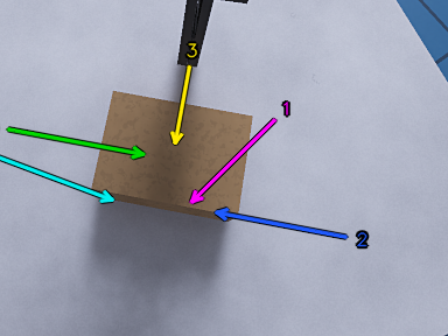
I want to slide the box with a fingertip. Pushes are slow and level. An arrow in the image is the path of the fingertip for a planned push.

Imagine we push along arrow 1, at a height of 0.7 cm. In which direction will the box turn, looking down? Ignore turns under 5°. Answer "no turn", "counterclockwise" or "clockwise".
clockwise
